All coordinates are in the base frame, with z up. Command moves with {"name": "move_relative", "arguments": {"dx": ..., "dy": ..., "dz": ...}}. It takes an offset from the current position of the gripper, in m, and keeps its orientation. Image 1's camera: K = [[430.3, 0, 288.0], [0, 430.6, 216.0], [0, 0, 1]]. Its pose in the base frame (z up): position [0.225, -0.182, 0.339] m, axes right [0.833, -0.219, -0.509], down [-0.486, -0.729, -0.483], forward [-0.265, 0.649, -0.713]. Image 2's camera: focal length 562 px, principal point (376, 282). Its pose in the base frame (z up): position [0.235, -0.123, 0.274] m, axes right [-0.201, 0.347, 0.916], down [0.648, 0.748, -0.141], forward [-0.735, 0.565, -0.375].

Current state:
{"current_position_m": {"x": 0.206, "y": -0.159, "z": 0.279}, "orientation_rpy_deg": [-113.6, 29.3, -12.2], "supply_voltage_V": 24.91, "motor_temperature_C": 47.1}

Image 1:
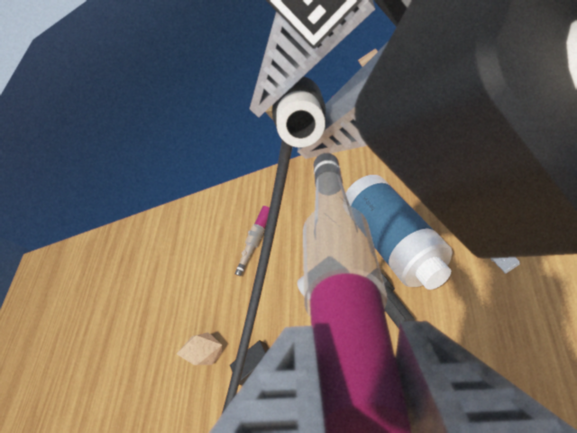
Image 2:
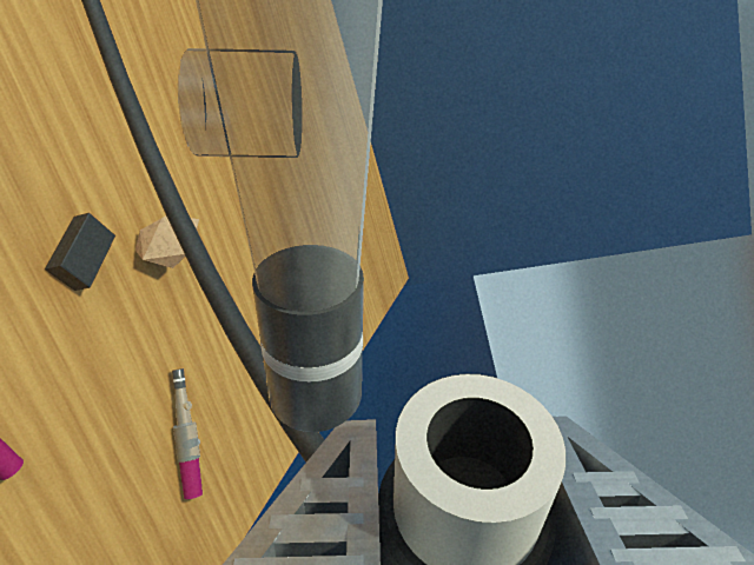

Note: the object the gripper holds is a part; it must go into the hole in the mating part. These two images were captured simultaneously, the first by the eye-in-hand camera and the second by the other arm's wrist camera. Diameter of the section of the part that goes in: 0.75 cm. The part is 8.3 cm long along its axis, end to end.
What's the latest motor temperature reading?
47.1 C
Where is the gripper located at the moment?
{"x": 0.206, "y": -0.159, "z": 0.279}
